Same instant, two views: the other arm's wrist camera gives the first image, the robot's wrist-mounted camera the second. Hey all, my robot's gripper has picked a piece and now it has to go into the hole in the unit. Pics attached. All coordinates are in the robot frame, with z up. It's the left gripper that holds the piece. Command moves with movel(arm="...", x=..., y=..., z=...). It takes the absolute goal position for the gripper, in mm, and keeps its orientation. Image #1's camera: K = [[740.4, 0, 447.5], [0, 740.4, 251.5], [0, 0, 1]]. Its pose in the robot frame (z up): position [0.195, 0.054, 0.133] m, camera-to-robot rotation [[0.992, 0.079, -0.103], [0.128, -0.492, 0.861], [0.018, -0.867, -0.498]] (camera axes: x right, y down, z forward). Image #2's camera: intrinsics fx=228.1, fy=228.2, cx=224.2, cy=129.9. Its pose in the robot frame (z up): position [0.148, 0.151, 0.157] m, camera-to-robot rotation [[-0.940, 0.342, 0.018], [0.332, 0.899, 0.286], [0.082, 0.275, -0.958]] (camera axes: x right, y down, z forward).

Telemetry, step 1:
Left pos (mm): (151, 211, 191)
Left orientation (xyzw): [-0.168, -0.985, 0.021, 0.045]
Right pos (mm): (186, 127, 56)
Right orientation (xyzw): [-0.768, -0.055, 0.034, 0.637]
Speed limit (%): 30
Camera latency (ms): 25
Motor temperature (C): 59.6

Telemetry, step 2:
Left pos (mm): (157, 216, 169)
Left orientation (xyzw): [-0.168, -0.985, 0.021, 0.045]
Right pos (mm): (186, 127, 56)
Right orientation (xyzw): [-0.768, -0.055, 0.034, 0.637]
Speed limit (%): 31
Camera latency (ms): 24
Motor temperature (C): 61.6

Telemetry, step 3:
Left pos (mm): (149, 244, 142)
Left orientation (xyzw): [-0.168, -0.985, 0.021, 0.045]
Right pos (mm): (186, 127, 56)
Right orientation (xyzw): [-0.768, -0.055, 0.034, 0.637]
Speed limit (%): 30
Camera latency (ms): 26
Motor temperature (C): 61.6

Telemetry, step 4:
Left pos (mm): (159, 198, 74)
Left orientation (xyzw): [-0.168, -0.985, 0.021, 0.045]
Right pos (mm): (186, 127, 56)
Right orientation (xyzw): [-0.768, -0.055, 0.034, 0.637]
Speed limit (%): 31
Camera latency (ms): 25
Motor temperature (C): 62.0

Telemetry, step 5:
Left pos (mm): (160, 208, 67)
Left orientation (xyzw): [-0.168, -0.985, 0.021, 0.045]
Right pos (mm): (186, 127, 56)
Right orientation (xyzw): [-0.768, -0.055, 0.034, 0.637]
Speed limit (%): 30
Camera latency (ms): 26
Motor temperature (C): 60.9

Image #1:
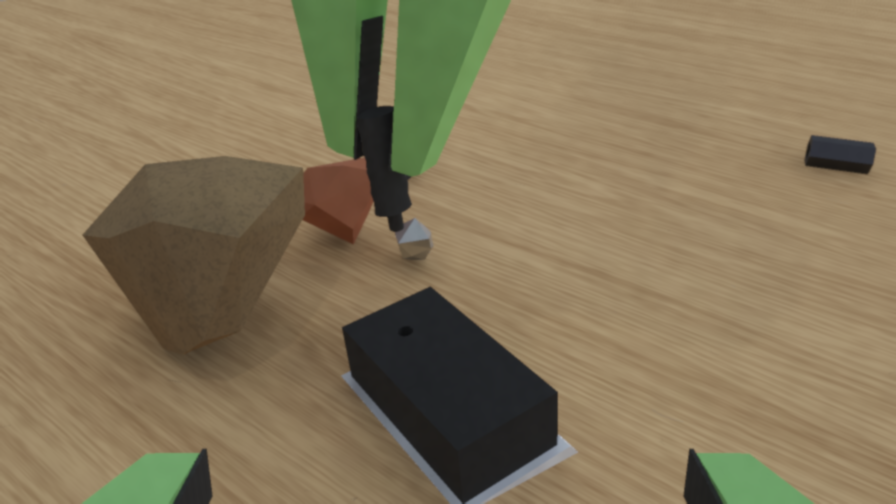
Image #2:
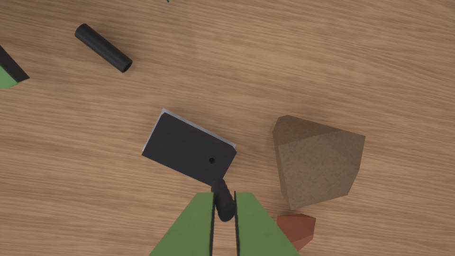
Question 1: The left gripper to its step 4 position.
movel(arm="left", x=159, y=198, z=74)
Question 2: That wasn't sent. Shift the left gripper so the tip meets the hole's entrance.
movel(arm="left", x=162, y=208, z=37)
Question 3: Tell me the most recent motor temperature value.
60.9 C
